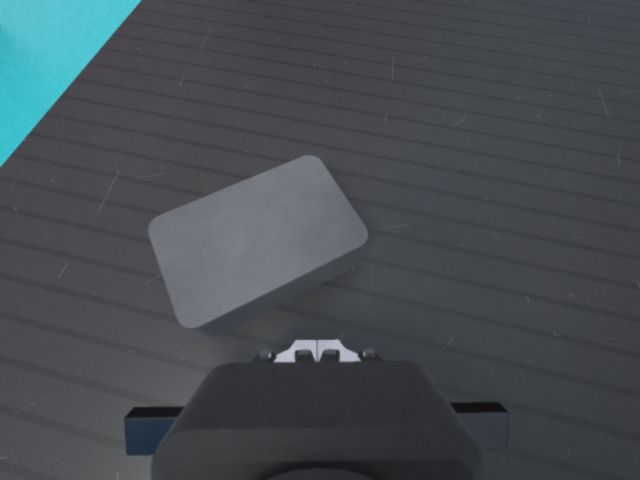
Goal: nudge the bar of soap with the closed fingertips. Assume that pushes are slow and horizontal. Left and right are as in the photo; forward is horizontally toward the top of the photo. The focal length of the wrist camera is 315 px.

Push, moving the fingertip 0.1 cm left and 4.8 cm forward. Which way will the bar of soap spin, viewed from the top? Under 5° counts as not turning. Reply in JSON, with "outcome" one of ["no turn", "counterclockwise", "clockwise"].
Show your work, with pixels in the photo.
The push goes from (317, 352) to (316, 253).
In the photo, it goes mostly up.
The center of mass is at (262, 242).
The push's line passes right of the center of mass.
Pushing up, right of the center of mass, turns it counterclockwise.
Answer: {"outcome": "counterclockwise"}

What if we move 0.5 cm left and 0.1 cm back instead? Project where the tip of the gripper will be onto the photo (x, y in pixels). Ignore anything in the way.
(305, 353)
